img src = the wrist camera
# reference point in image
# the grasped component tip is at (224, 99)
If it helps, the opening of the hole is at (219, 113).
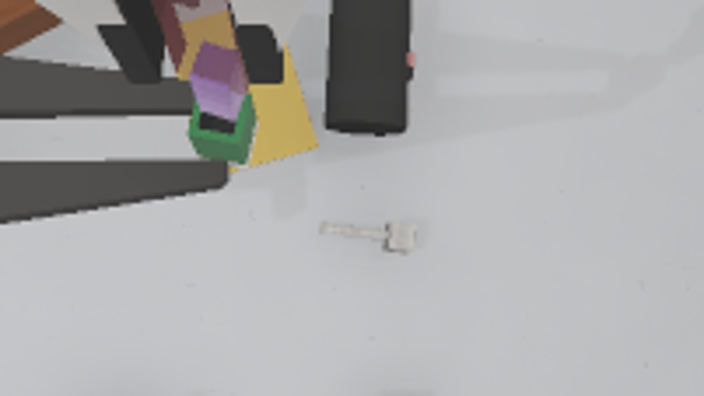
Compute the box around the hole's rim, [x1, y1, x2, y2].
[197, 93, 241, 135]
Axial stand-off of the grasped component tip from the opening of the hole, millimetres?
9.3 mm
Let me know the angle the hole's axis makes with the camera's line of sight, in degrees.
16.8
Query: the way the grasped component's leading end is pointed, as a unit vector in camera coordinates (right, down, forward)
[-0.01, 0.29, 0.96]
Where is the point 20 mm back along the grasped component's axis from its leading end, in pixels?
(214, 62)
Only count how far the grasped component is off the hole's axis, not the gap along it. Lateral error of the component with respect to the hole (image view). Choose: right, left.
Right
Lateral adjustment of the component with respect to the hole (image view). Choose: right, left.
Left
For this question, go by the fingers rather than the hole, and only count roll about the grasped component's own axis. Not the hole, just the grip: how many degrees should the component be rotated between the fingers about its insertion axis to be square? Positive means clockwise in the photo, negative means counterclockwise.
-17.2°
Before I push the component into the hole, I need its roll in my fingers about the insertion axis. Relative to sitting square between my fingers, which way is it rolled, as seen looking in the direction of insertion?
Clockwise
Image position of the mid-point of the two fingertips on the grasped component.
(207, 41)
